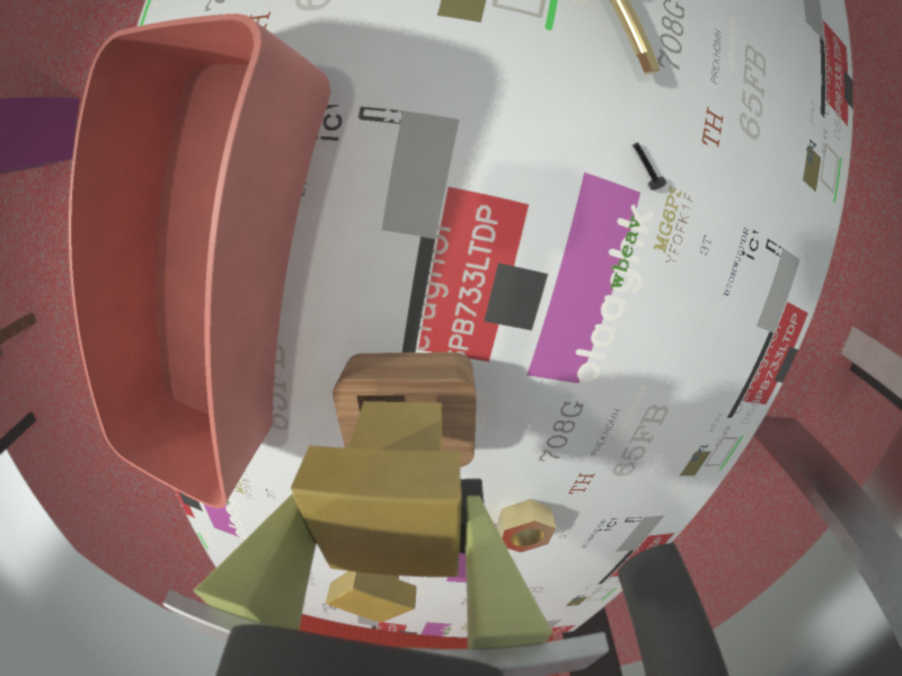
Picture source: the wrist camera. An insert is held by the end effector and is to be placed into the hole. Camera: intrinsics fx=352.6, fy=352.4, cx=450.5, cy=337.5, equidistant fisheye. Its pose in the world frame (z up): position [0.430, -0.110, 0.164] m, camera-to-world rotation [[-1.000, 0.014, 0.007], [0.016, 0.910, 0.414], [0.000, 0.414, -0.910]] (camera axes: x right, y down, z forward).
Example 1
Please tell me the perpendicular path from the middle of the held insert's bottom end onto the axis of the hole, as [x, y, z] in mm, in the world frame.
[4.5, 5.8, 0.0]
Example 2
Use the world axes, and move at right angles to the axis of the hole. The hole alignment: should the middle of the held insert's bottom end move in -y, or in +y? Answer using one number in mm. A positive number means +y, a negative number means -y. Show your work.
Move right ≈ -2.9 mm, along [-0.97, 0.24, 0.00]
Move away from the camera ≈ 6.7 mm, along [0.24, 0.97, 0.00]
y: -2.9 × 0.24 + 6.7 × 0.97 = 5.8 mm
Answer: 5.8
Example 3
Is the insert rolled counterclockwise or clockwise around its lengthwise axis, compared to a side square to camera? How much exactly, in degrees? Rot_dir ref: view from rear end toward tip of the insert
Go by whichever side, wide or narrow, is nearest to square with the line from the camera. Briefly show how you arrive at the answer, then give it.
Across its tip, its midline runs from [369, 415] to [439, 417]
Square to the camera, that would run from [369, 410] to [438, 423]
So it's rolled about 12° counterclockwise
Answer: 12° counterclockwise
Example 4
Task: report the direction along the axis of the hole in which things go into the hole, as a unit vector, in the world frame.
[0.00, 0.00, -1.00]
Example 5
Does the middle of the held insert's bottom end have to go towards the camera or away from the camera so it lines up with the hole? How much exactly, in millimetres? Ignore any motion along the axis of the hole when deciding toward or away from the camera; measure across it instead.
6.7 mm away
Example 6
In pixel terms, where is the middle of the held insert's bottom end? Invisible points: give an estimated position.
[403, 416]
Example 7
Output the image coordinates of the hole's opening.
[398, 414]
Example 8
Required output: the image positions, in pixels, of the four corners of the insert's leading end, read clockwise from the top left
[367, 402], [438, 403], [439, 430], [371, 428]
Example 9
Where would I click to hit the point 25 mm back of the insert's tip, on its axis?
[397, 455]
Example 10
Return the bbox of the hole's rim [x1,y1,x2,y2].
[356, 395, 438, 432]
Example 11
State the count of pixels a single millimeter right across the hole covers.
2.0
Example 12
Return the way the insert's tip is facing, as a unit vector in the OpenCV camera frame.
[0.00, -0.43, 0.90]
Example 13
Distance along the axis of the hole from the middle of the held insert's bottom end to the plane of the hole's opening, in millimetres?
9.5 mm
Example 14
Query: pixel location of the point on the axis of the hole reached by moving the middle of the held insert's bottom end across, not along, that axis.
[395, 426]
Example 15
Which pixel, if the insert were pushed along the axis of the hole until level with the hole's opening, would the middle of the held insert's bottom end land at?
[406, 404]
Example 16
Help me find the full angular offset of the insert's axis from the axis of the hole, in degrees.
1
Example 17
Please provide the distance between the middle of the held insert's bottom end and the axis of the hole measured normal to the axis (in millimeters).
7.4
